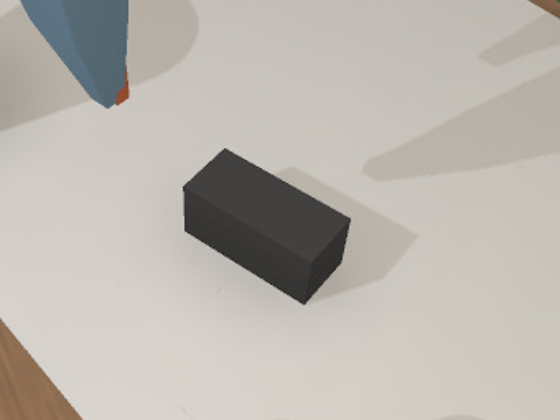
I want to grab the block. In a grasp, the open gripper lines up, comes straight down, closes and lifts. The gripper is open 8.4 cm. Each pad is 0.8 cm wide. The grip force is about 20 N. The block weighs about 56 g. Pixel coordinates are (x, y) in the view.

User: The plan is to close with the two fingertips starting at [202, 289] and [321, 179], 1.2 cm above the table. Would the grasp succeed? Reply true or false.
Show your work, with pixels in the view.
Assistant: Way in: clear.
The fingers overlap it by 1.9 cm from their tips.
Width at the pads: 2.9 cm
Once gripped, the pads press on it head-on.
Weight: about 56 g
Center of mass: [263, 225], 0.1 cm horizontally from the middle of where it's gripped
The pads can hold that.
Answer: true
